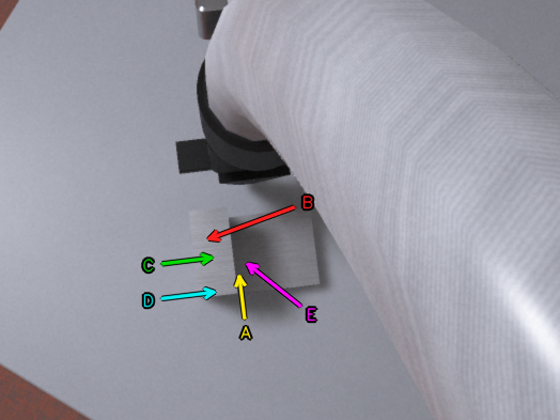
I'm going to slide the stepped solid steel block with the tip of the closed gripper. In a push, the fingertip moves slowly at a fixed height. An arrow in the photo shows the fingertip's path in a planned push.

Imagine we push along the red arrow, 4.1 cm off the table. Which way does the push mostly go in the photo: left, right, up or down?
left

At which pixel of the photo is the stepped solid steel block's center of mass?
[235, 254]

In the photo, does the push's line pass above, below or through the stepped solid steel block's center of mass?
Above it

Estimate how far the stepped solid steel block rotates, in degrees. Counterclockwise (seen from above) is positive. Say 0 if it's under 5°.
22
